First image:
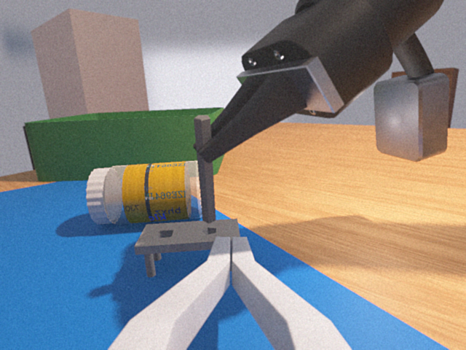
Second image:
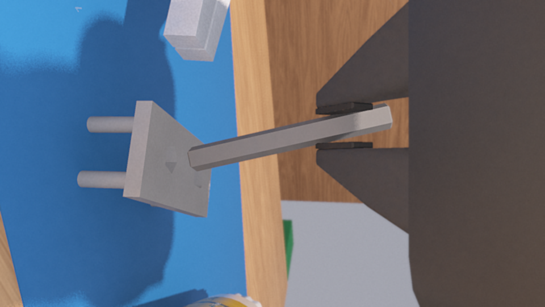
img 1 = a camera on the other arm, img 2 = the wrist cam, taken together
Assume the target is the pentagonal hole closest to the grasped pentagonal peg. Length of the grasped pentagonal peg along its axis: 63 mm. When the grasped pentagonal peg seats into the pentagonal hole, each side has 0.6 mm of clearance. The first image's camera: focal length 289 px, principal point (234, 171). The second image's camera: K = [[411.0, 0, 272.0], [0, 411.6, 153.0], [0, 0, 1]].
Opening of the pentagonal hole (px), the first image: (209, 230)
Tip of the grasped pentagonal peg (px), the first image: (209, 219)
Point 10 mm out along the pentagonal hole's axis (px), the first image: (208, 215)
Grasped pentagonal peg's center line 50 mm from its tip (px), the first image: (203, 141)
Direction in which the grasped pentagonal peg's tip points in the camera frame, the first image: [0.02, 0.88, 0.48]
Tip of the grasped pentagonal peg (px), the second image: (191, 159)
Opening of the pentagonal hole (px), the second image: (171, 158)
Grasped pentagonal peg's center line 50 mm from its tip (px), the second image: (346, 124)
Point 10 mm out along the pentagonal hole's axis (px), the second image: (200, 159)
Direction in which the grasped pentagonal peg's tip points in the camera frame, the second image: [-0.97, 0.21, 0.13]
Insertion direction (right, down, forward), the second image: [-0.99, -0.02, 0.17]
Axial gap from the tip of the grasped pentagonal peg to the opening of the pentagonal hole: 7 mm
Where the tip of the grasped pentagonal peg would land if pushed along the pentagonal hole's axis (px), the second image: (170, 159)
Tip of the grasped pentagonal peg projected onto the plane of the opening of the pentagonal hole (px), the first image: (210, 230)
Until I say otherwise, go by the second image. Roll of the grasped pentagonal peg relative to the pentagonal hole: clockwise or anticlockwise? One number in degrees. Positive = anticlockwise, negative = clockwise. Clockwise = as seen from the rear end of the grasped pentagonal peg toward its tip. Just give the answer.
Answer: 14
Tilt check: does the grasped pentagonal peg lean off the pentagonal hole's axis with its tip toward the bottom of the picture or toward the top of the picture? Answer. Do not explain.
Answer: Down
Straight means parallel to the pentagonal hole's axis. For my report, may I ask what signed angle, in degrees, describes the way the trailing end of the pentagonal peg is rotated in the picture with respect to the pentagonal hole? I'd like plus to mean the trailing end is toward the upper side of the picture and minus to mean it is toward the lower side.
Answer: +13°
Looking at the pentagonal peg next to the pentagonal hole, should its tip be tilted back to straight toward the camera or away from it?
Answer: Its tip should be tilted back away from the camera.
